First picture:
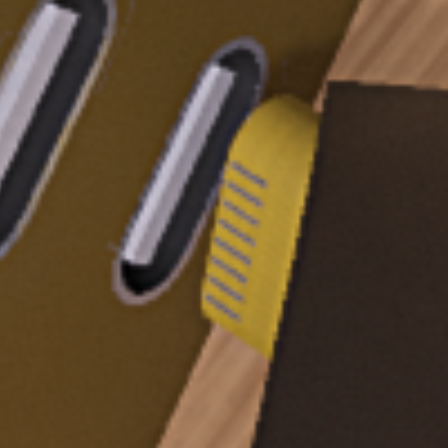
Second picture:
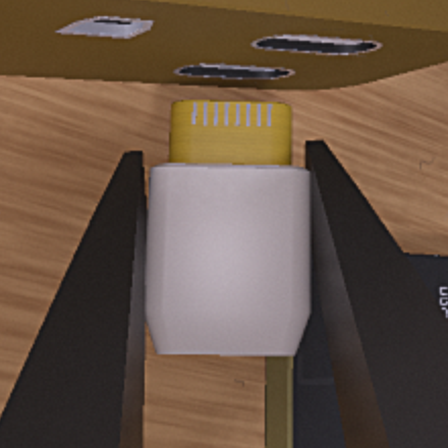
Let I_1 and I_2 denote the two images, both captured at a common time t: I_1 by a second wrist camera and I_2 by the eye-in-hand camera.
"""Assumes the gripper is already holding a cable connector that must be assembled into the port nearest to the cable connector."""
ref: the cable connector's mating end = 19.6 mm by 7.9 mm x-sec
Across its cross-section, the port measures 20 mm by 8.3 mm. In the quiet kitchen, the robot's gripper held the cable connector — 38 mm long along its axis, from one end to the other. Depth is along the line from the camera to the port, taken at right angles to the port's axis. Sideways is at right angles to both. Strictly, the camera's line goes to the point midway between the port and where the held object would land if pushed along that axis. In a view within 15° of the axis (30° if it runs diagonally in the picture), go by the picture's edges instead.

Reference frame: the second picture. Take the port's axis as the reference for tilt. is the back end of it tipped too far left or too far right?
left

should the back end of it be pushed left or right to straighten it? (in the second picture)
right

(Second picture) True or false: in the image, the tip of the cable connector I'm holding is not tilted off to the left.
True

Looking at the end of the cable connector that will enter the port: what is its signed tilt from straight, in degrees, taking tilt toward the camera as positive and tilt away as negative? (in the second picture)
-3°

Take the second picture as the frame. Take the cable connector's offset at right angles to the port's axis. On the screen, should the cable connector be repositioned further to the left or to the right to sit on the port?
It should be repositioned further to the right.

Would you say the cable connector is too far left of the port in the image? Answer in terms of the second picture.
Yes
